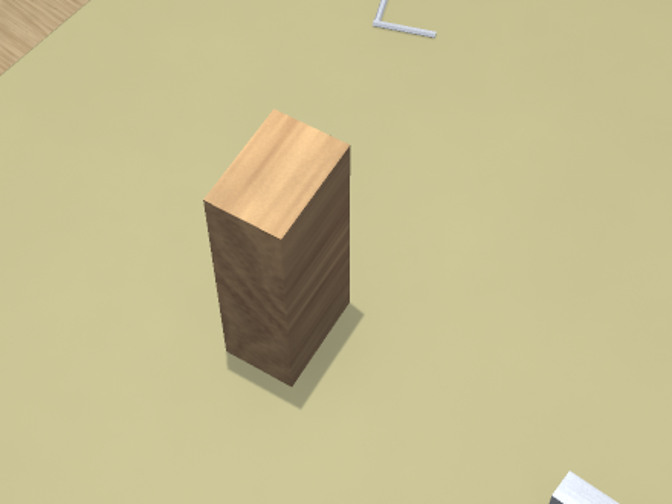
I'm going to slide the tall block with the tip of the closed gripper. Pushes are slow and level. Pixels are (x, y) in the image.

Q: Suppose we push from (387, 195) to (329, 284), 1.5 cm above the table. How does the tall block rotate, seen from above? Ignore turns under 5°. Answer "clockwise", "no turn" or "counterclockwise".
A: clockwise
